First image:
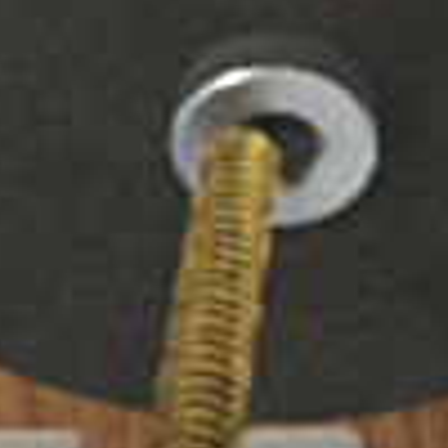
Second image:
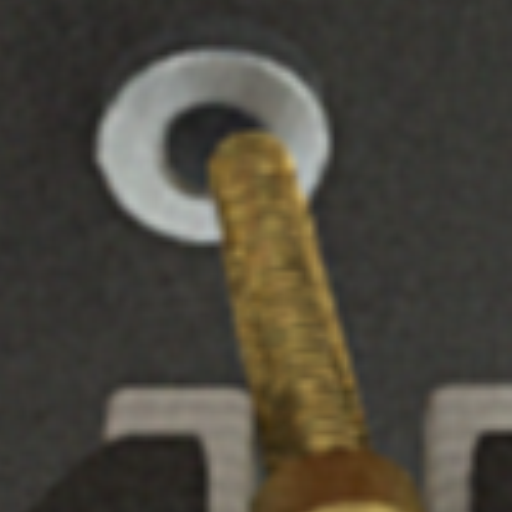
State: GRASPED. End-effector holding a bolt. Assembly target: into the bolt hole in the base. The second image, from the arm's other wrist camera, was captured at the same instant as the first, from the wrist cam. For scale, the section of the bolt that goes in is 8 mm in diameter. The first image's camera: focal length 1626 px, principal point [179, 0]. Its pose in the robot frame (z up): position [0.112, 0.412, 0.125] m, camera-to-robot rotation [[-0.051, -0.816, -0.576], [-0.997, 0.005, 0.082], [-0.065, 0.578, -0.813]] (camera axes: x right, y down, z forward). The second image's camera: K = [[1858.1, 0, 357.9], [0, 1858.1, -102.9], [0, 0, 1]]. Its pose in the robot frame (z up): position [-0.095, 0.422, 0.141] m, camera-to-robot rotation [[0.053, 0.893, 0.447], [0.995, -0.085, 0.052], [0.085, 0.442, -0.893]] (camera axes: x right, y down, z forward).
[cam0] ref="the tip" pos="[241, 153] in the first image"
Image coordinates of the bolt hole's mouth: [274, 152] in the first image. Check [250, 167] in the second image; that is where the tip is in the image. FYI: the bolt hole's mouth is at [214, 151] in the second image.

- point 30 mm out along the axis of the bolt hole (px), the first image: [268, 374]
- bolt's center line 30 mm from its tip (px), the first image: [201, 395]
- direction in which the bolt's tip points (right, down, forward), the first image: [0.15, -0.64, 0.75]
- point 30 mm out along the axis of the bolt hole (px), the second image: [220, 367]
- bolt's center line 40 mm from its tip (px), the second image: [313, 438]
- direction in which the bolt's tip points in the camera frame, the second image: [-0.17, -0.36, 0.92]
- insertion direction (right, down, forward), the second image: [-0.08, -0.44, 0.89]
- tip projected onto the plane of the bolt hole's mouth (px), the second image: [250, 158]
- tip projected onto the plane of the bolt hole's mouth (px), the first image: [242, 143]

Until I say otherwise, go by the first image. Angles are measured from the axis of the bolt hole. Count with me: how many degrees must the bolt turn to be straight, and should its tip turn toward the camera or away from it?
5 degrees, away from the camera.

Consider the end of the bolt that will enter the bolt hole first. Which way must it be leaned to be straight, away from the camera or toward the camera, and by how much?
Away from the camera, 5°

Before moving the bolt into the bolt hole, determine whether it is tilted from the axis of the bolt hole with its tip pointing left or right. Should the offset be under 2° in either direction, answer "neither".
right

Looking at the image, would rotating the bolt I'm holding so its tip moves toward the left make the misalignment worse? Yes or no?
No
